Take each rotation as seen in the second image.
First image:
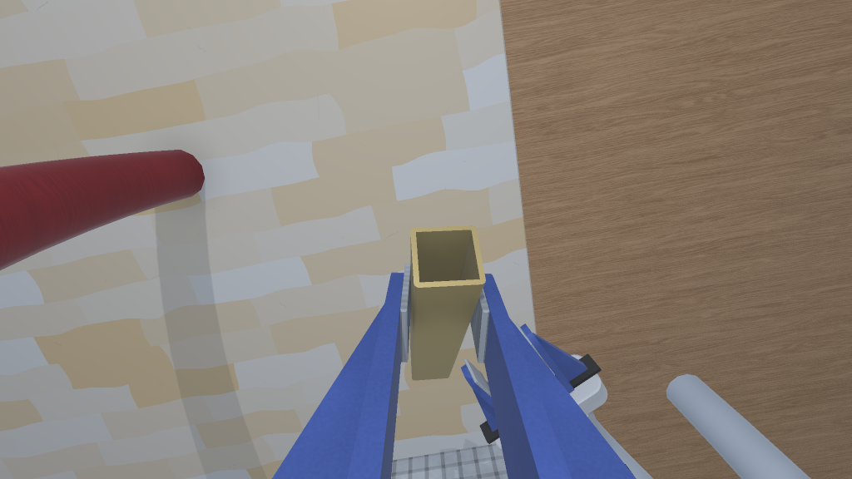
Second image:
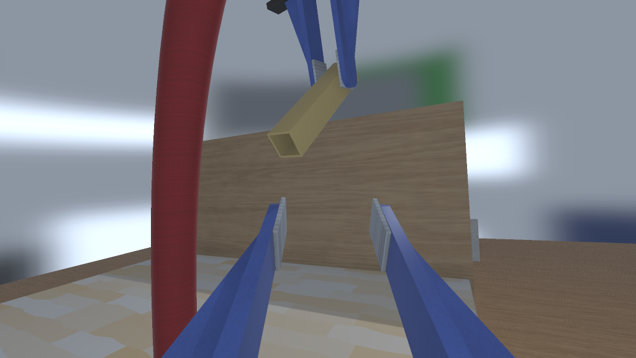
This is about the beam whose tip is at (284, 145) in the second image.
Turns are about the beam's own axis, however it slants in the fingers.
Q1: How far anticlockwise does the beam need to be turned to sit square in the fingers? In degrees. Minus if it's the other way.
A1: 5
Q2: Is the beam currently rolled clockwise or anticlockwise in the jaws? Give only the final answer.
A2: Clockwise
